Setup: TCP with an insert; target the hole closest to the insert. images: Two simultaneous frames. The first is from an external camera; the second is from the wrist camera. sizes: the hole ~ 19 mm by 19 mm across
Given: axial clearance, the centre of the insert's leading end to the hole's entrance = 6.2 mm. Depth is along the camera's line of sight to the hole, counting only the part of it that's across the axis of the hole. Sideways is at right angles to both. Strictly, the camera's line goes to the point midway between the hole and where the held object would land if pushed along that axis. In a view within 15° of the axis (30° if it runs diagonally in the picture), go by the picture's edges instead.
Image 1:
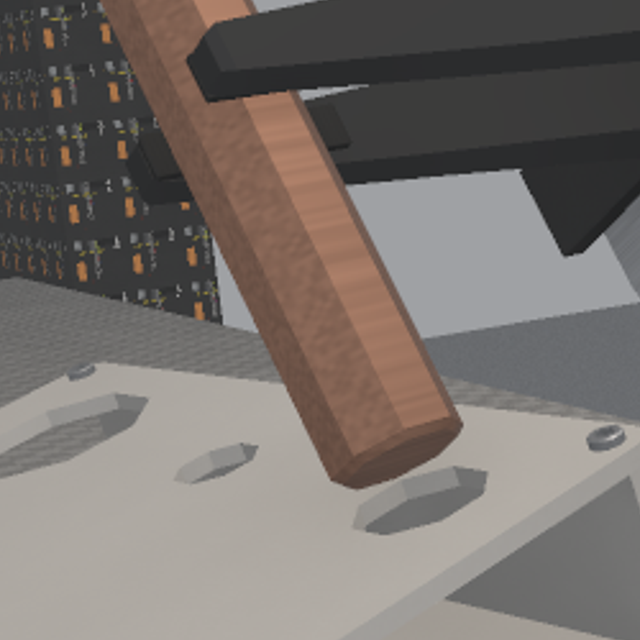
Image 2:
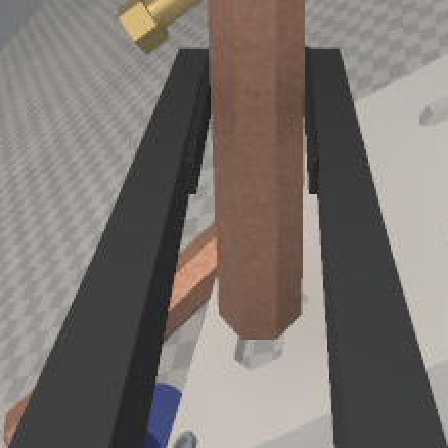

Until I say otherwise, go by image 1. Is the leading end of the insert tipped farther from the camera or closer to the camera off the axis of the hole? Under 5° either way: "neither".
Closer
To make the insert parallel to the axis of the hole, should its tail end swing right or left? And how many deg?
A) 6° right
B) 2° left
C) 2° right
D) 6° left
A
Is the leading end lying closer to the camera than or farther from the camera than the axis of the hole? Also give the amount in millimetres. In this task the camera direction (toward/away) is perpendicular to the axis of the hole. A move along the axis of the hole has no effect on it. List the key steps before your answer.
Image 1: leading end at [401, 459], hole at [420, 499]
Image 2: leading end at [260, 301], hole at [271, 326]
Let g be the gap along the axis, d the offset away from image 1's camera, and s the offset to the right in image 1
s ≈ -0.6 mm
In image 1 it looks 6.0 mm out along the axis: 0.93 g + 0.35 d = 6.0
In image 2 it looks 5.2 mm out along the axis: 0.85 g - 0.46 d - 0.25 s = 5.2
Solving: g = 6.2 mm, d = 0.6 mm
Final answer: Farther, 0.6 mm
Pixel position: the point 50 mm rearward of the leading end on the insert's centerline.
[250, 151]
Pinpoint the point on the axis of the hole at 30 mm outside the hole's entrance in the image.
[349, 300]
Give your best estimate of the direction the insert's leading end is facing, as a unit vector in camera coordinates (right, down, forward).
[0.45, 0.87, -0.20]
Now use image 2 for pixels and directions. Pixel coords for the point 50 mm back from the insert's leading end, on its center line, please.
[258, 115]
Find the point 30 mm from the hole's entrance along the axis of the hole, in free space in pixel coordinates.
[205, 214]
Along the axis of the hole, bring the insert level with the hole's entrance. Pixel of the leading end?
[274, 324]
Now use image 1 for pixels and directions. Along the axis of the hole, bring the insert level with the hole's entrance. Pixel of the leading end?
[415, 499]
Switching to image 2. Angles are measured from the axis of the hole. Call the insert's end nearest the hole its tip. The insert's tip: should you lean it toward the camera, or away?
toward
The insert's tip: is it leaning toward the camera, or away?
away
